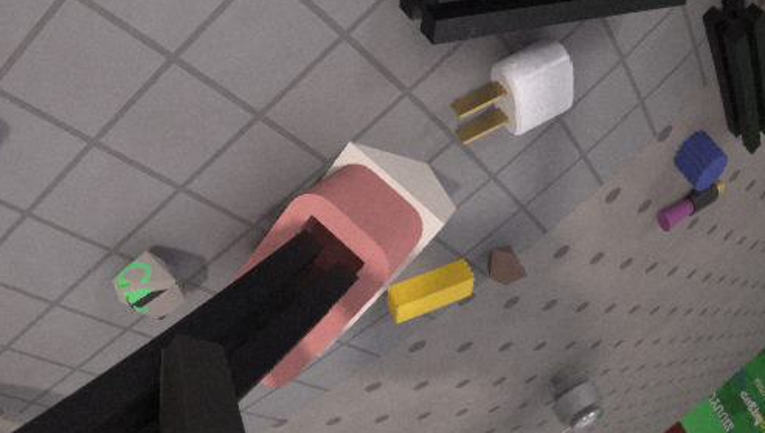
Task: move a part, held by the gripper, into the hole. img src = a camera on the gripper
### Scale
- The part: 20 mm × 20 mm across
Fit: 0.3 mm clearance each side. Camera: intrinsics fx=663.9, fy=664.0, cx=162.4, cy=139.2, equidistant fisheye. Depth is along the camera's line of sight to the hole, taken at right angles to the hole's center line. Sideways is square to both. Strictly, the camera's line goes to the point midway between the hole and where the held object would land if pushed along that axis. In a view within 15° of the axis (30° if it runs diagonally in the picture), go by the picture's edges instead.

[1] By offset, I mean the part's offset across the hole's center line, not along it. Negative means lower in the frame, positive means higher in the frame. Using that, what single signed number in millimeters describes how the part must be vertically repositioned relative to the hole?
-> +1.9 mm

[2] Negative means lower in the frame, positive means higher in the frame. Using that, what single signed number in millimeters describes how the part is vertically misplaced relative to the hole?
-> -1.9 mm
